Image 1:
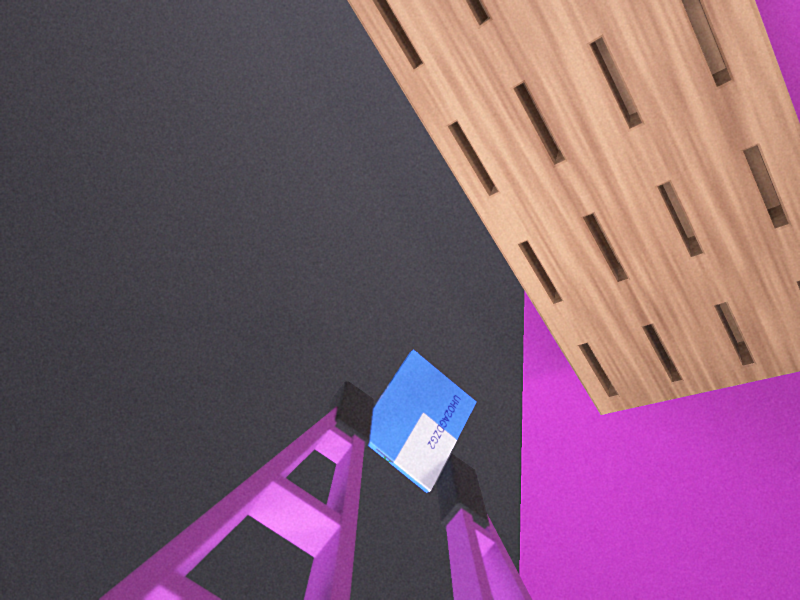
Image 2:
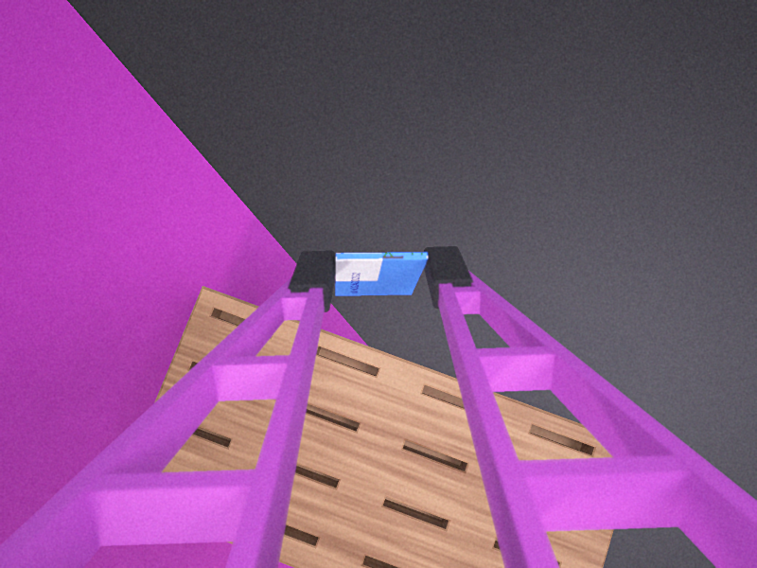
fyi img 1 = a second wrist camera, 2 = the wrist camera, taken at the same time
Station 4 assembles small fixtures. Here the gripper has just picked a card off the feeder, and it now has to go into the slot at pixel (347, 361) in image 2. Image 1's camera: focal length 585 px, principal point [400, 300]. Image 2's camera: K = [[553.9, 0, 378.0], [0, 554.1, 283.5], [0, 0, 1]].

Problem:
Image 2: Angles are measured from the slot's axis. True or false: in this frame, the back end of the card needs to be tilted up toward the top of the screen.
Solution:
False
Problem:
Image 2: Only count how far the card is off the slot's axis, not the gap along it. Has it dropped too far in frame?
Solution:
No
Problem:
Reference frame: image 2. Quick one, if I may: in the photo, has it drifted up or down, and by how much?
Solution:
Up, 22 mm
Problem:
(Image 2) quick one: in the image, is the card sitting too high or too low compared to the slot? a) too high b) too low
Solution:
a
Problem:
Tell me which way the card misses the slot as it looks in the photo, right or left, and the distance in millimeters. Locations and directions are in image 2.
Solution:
Right, 10 millimeters
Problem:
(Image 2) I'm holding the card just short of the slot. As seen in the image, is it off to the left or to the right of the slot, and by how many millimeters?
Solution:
To the right, 10 mm
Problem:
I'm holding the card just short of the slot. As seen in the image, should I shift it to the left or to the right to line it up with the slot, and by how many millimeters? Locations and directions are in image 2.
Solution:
To the left, 10 mm
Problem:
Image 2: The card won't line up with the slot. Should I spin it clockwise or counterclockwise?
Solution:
Spin it 22° clockwise.
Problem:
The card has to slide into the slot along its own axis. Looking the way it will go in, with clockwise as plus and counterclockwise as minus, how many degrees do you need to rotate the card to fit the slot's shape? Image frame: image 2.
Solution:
+22°
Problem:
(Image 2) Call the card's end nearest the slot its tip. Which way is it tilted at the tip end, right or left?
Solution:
left
